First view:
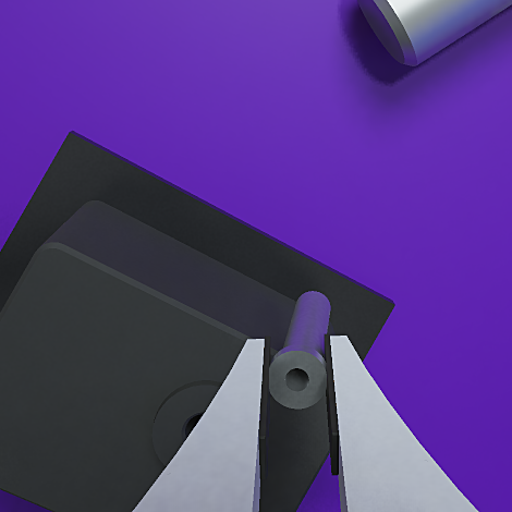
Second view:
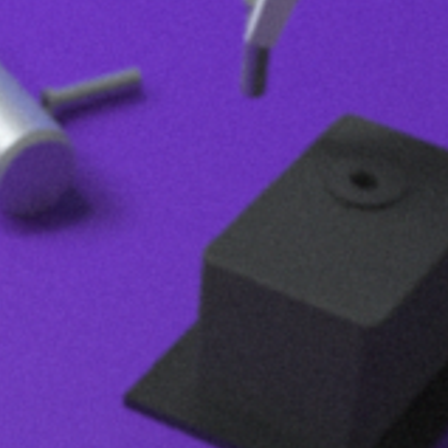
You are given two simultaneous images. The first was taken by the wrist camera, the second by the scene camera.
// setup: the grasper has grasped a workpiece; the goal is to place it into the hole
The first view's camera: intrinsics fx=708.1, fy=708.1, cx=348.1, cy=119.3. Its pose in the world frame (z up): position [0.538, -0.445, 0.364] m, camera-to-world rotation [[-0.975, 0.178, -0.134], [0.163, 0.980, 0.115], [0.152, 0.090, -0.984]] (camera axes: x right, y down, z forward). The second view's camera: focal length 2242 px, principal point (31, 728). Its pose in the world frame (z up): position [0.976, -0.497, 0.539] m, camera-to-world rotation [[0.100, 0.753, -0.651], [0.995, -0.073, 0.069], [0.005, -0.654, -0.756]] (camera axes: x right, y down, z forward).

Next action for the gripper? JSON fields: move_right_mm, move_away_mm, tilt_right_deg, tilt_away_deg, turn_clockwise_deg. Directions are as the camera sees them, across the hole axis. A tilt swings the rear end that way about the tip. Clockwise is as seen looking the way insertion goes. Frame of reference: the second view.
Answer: {"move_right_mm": 27.8, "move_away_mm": -17.7, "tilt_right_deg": -1, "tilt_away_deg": 10, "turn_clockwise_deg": 0}

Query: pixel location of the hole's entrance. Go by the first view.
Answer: (202, 432)

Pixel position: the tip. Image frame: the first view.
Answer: (313, 308)

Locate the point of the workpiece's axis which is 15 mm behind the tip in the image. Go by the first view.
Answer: (305, 342)

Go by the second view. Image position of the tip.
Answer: (253, 89)

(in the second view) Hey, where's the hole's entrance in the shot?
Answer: (366, 179)

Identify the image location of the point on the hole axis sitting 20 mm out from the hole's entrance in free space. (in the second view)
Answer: (376, 103)

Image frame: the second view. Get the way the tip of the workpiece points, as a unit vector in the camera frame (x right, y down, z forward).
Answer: [0.01, 0.51, 0.86]

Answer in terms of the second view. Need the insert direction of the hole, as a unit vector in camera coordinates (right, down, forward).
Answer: [0.00, 0.65, 0.76]

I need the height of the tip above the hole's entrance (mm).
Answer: 9.5

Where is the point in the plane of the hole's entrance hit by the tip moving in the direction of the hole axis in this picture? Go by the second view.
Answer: (250, 124)

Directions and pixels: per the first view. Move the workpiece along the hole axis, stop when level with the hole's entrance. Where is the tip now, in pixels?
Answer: (307, 290)

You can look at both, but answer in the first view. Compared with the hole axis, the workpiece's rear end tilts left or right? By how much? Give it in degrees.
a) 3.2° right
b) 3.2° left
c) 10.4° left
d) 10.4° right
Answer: c

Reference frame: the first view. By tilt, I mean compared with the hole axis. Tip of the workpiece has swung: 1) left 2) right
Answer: 2
